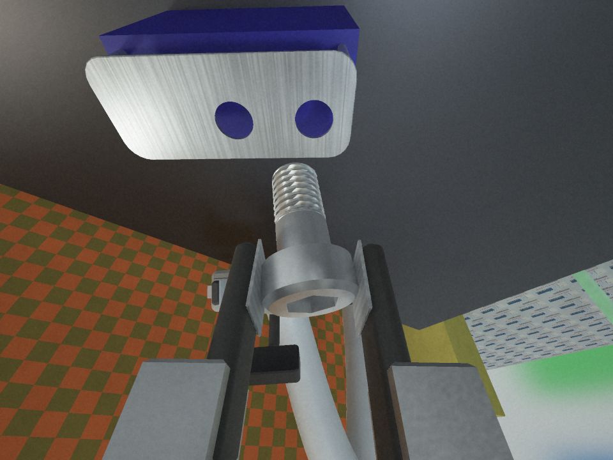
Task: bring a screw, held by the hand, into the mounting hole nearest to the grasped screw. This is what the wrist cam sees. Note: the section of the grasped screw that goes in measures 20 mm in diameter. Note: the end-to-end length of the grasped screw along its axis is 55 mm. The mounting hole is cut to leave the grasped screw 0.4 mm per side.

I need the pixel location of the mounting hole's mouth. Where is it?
(314,120)
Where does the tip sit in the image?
(294,178)
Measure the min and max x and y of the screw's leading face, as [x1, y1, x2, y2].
[273, 162, 314, 193]
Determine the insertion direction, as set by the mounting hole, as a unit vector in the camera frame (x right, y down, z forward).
[0.01, -0.74, 0.68]
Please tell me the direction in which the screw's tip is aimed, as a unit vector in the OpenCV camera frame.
[-0.13, -0.83, 0.55]
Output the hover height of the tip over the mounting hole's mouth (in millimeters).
46
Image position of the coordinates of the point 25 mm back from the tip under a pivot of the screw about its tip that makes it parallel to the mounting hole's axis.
(290,219)
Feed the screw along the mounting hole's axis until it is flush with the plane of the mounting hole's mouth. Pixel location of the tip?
(298,129)
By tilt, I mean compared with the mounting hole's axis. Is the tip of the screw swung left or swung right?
It's swung left.
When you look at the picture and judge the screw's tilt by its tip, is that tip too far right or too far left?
The tip is too far left.
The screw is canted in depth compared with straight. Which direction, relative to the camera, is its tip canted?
Toward the camera
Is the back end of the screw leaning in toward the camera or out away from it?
away
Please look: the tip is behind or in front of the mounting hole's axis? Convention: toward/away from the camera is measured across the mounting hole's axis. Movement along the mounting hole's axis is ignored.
behind
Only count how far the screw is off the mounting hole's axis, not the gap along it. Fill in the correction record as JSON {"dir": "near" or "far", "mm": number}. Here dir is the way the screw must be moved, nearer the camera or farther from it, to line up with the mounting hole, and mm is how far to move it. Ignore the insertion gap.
{"dir": "near", "mm": 6}
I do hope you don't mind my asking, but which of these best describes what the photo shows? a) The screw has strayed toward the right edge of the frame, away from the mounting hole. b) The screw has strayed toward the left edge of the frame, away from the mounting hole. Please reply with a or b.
b
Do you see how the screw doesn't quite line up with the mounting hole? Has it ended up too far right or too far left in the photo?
It's ended up too far left.
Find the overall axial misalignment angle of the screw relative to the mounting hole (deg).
12
